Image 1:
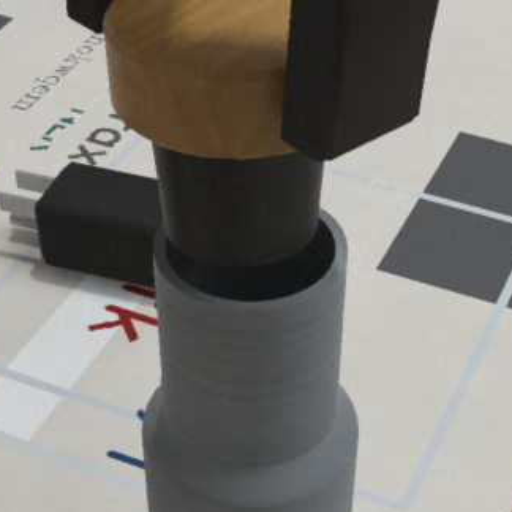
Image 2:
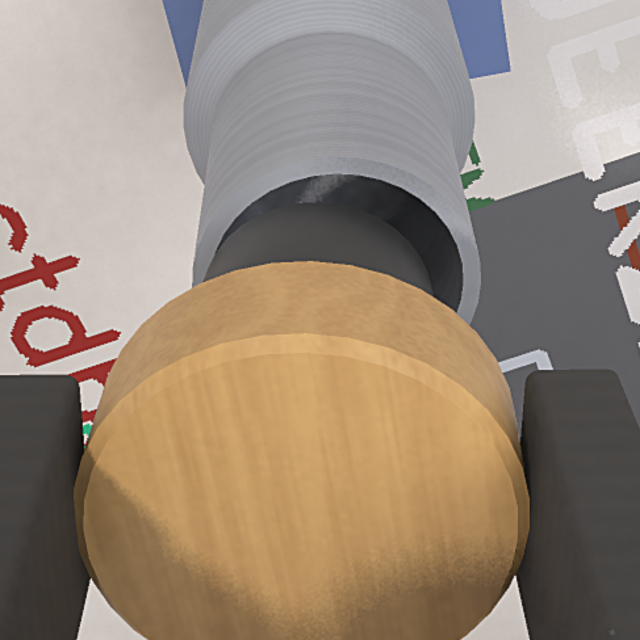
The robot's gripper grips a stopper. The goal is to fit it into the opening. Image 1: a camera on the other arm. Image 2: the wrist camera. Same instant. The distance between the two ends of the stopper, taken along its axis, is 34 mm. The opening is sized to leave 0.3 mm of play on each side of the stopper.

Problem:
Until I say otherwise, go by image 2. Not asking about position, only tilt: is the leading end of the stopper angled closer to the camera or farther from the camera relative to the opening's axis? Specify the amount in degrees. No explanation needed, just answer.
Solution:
1° farther

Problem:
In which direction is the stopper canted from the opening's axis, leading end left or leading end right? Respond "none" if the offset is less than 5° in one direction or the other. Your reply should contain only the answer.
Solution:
none

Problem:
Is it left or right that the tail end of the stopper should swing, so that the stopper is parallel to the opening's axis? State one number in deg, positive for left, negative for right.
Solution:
-3

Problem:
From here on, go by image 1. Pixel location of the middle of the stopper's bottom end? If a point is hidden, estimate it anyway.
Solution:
(241, 221)

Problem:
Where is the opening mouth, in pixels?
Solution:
(250, 245)

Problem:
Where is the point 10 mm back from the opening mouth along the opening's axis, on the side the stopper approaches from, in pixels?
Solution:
(250, 192)

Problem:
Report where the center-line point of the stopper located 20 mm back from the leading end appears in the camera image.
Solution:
(238, 104)

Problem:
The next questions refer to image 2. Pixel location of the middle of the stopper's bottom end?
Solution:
(317, 304)

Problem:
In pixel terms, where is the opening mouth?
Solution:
(337, 285)

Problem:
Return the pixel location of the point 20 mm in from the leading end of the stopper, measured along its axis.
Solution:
(309, 424)

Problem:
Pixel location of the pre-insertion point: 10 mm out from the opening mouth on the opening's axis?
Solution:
(340, 340)

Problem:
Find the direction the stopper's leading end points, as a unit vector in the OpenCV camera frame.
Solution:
[-0.03, -0.45, 0.89]

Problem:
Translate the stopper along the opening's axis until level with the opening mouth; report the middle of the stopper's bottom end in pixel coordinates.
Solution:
(317, 286)

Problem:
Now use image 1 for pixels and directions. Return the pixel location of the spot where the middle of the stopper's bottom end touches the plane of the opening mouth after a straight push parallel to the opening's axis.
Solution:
(241, 239)
